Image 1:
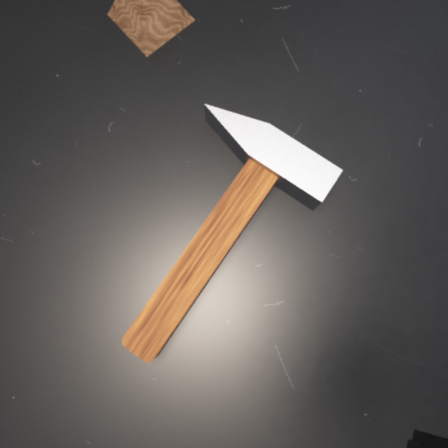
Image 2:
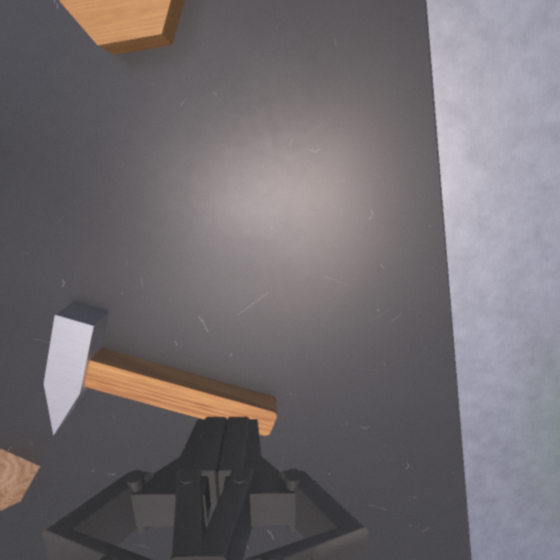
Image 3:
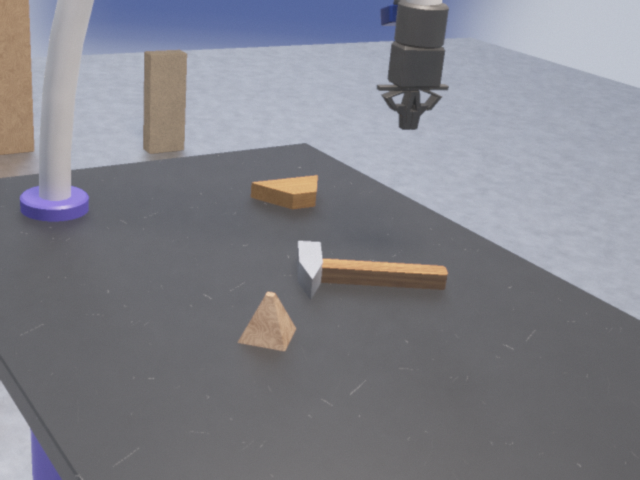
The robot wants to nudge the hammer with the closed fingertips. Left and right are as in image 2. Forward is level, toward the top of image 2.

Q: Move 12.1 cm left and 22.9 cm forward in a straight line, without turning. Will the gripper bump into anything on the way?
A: No
